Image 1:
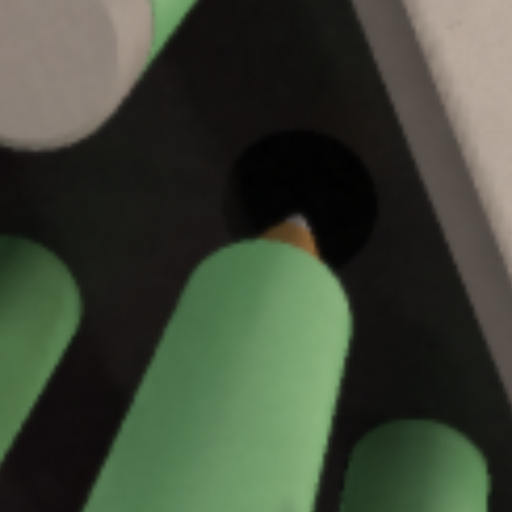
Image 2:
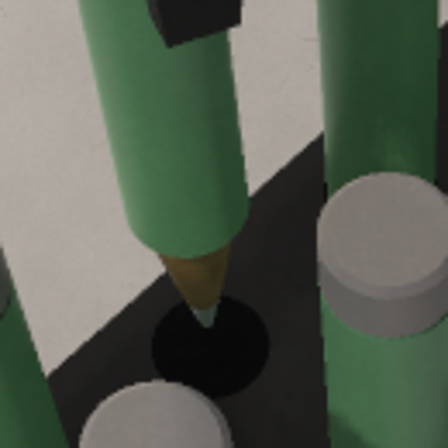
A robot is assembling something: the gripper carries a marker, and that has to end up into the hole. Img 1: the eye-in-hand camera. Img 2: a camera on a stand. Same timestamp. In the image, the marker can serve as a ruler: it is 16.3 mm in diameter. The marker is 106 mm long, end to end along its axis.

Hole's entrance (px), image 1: (299, 204)
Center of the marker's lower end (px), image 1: (297, 222)
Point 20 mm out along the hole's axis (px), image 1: (279, 261)
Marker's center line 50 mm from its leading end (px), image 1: (238, 398)
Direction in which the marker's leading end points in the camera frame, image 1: [0.16, -0.29, 0.94]
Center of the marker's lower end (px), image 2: (207, 322)
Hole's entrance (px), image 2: (210, 346)
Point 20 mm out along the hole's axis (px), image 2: (198, 275)
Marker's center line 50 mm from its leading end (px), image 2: (171, 117)
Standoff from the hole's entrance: 6 mm
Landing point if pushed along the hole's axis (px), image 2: (210, 343)
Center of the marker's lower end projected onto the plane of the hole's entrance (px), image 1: (303, 205)
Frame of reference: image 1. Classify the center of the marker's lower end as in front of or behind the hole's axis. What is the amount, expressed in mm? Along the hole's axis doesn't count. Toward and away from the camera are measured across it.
0 mm
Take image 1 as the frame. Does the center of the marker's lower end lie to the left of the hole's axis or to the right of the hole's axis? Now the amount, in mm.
0 mm
